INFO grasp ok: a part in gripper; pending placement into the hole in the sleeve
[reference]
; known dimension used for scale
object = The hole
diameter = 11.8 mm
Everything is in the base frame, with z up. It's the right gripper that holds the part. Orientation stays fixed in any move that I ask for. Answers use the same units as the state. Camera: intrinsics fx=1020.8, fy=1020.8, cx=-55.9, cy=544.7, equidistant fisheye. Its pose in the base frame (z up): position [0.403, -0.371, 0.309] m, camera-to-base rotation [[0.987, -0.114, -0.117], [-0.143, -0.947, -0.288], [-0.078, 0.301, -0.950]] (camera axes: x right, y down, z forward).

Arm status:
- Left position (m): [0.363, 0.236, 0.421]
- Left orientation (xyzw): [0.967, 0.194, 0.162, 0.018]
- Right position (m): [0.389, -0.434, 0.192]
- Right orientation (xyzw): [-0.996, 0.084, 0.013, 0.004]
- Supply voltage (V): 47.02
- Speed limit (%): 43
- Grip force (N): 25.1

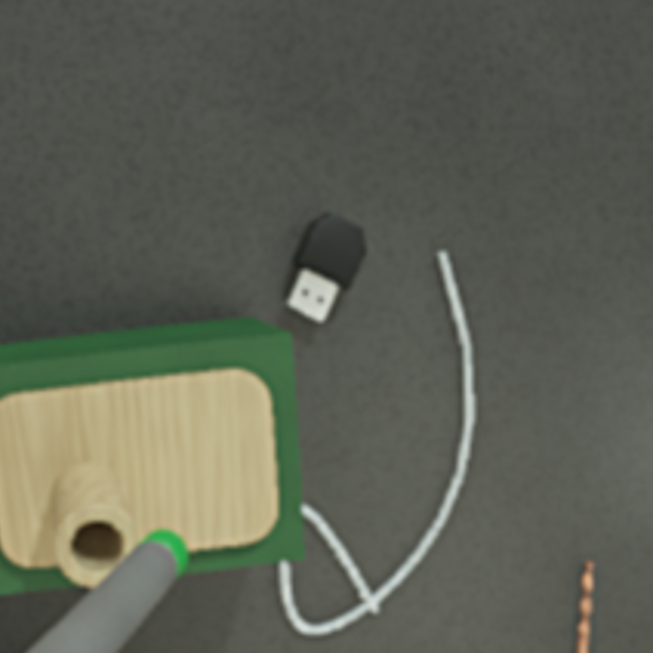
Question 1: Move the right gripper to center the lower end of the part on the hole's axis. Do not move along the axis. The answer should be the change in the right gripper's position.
[-0.014, -0.001, 0.000]

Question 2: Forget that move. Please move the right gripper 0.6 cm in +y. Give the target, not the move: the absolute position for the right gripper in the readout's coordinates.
[0.389, -0.428, 0.192]
